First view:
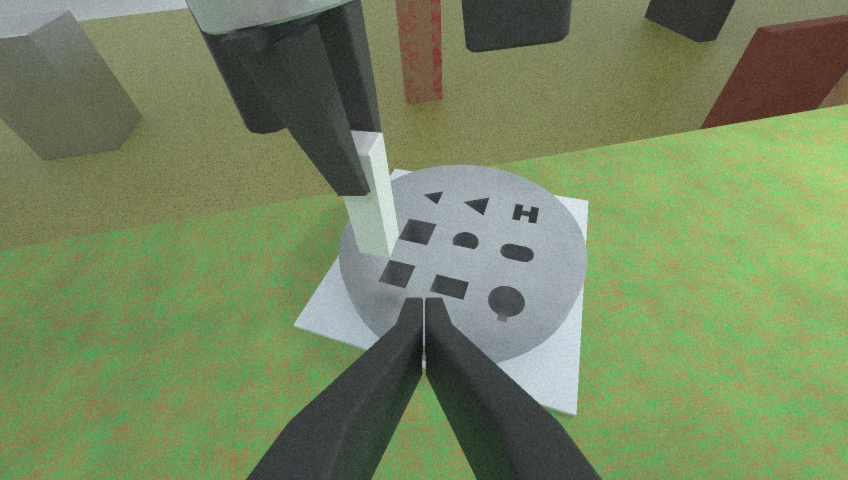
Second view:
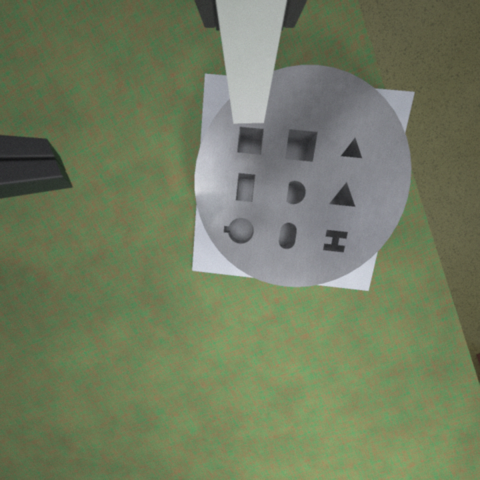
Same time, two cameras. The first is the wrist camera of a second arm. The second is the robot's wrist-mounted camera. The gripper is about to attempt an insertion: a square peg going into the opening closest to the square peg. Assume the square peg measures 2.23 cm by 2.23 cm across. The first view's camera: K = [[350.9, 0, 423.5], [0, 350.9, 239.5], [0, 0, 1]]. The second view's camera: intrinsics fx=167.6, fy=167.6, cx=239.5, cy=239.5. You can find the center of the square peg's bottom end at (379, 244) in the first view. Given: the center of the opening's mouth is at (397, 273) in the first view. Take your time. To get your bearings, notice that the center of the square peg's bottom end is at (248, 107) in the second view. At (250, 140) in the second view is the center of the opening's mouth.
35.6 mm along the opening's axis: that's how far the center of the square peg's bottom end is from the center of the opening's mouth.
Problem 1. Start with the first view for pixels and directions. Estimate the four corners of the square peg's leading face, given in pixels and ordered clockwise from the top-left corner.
(371, 232), (397, 236), (389, 256), (362, 252)

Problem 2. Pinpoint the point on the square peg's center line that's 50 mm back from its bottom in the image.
(367, 190)

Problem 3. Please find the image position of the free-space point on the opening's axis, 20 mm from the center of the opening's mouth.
(394, 257)

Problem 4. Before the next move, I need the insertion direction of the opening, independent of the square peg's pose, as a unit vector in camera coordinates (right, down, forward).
[0.06, 0.67, 0.74]

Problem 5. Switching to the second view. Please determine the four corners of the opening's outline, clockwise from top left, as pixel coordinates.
(239, 126), (263, 128), (260, 154), (237, 152)

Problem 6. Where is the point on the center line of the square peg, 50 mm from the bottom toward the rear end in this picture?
(250, 34)

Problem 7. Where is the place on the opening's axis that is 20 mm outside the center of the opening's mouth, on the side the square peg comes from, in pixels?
(250, 130)

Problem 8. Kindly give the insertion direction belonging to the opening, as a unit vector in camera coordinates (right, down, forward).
[0.04, -0.14, 0.99]

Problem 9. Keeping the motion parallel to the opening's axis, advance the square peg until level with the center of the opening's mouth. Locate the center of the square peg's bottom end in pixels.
(248, 131)

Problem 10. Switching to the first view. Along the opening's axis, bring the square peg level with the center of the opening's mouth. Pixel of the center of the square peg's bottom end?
(386, 274)

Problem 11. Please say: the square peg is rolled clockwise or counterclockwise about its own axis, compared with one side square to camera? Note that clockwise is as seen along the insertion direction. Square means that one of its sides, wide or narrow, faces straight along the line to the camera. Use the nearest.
clockwise

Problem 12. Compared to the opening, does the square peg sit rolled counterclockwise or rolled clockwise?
counterclockwise

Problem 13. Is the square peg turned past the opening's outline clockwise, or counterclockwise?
counterclockwise

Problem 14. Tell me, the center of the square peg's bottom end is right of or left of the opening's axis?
left

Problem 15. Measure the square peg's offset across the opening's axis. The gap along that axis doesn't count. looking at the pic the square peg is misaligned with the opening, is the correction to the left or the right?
to the right

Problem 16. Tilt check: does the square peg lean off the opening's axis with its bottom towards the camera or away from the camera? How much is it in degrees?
0°
